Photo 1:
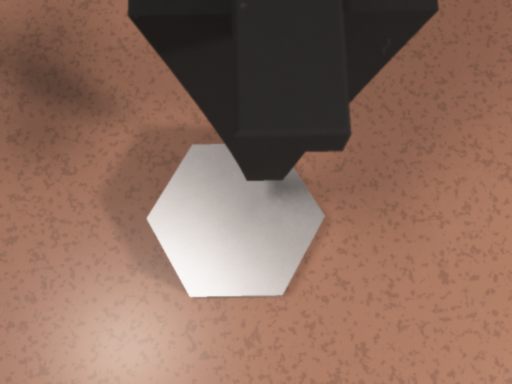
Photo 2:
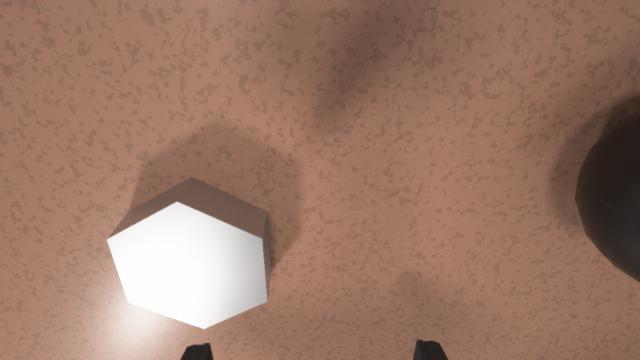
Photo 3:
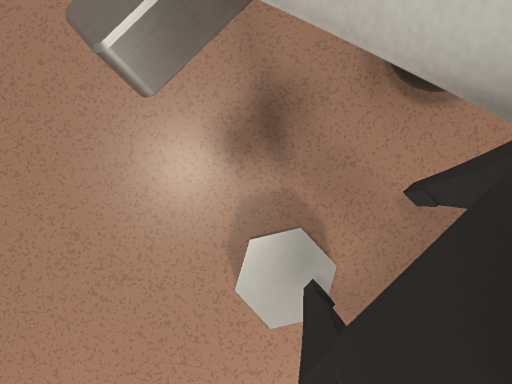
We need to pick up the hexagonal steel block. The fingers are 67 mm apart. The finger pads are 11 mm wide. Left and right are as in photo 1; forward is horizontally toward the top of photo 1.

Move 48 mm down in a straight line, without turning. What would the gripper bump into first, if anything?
The hexagonal steel block
